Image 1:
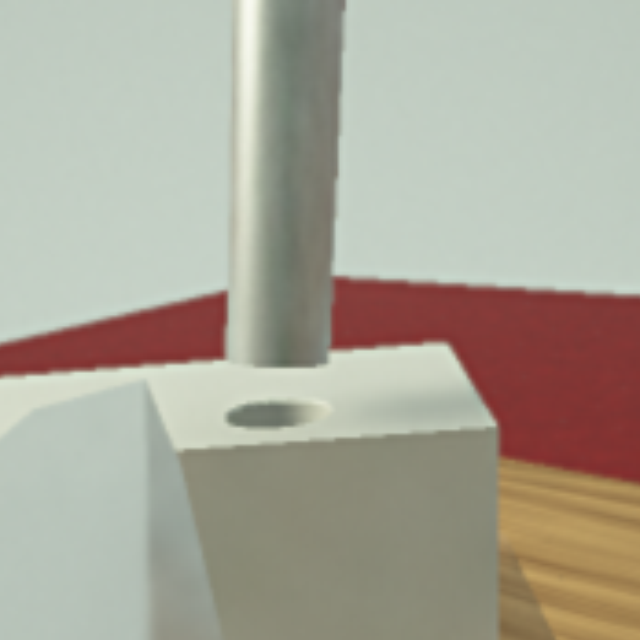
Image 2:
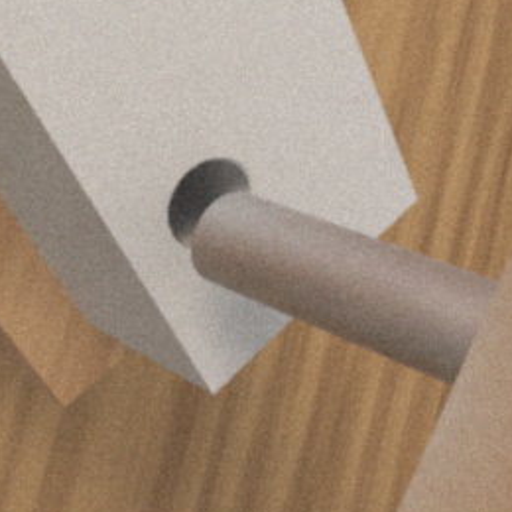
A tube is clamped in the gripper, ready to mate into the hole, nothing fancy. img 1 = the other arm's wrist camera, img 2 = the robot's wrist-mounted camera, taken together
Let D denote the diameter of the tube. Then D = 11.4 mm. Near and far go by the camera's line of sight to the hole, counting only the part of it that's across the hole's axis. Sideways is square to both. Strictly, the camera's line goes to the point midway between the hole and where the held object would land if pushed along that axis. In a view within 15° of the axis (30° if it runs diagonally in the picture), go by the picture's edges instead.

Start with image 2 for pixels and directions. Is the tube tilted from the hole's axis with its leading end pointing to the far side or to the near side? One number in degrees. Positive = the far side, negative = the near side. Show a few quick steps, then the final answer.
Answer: Leading end at (229,236)
30 mm back along its center line: (424,312)
If it were straight, that would be at (403,306)
The difference has a component of 23.1 px to the far side
At about 6.01 px/mm, that's 23.1 / 6.01 = 3.8 mm
Its back end leans asin(3.8 / 30) = 7° that way, so its leading end points to the near side
Answer: -7
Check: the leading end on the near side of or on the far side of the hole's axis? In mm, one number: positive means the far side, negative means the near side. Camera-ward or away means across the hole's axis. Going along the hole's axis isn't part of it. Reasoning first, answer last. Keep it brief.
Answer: Image 2: leading end at (229,236), hole at (213,206)
Image 1: leading end at (277,360), hole at (277,412)
Let g be the gap along the axis, d the offset away from image 2's camera, and s the offset downward in image 2
s ≈ 2.7 mm
In image 2 it looks 3.2 mm out along the axis: 0.61 g + 0.79 d - 0.01 s = 3.2
In image 1 it looks 5.8 mm out along the axis: 0.97 g + 0.13 d - 0.22 s = 5.8
Solving: g = 6.7 mm, d = -1.1 mm
Answer: -1.1
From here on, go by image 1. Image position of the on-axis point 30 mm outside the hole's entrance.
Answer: (256,139)
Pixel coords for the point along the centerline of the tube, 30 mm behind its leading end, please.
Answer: (286,70)
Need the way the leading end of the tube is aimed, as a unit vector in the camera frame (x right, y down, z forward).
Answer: [-0.02, 0.95, 0.30]
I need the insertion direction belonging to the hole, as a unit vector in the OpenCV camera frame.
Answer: [0.09, 0.93, 0.36]
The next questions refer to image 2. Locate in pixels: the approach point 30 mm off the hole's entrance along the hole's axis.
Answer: (375,267)
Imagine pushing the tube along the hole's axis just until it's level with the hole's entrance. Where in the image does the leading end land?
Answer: (197,223)
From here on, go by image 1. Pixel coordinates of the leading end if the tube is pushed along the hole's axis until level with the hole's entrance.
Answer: (282,418)
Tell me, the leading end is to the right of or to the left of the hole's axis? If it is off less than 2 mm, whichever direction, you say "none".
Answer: none
